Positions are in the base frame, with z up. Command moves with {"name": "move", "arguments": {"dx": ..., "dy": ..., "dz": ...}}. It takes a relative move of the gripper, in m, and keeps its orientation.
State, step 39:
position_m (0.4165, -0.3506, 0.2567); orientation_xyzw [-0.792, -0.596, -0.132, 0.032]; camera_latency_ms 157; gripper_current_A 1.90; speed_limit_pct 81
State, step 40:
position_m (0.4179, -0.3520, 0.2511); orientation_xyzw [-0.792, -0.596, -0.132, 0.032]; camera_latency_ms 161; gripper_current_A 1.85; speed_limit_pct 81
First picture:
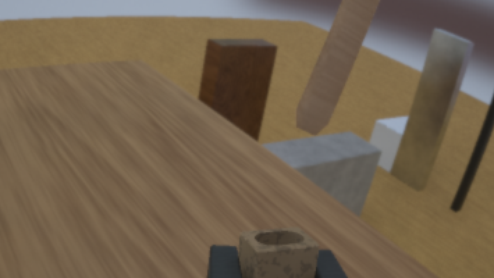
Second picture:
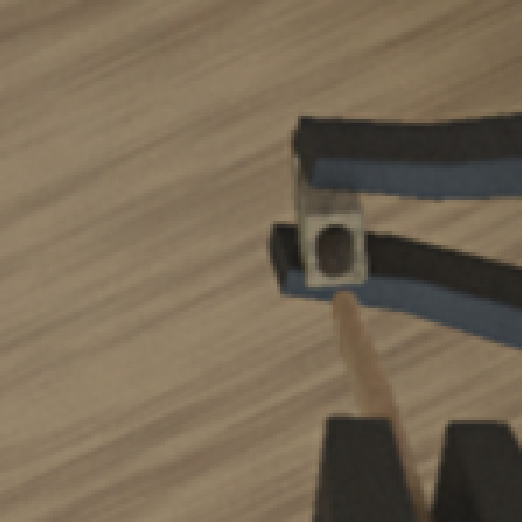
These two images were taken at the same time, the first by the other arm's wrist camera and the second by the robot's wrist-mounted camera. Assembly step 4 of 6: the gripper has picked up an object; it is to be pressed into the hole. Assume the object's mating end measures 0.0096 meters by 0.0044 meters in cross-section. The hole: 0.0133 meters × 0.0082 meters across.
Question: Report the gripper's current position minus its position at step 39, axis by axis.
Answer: (0.0014, -0.0014, -0.0056)
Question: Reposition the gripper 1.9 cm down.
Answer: {"name": "move", "arguments": {"dx": 0.0000, "dy": 0.0000, "dz": -0.0190}}
